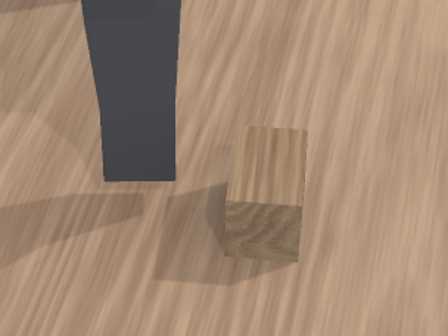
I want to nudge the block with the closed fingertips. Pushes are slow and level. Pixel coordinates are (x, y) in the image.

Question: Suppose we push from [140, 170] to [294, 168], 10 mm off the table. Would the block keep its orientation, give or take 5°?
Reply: No.
